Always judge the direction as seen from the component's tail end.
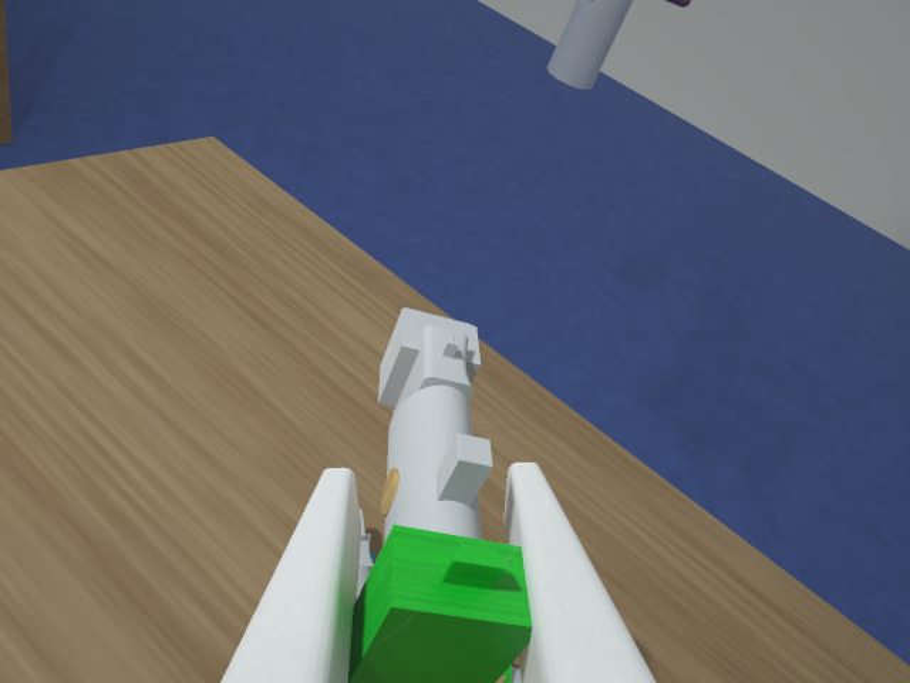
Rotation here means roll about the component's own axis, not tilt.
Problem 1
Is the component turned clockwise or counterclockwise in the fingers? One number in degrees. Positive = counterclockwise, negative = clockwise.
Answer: -19
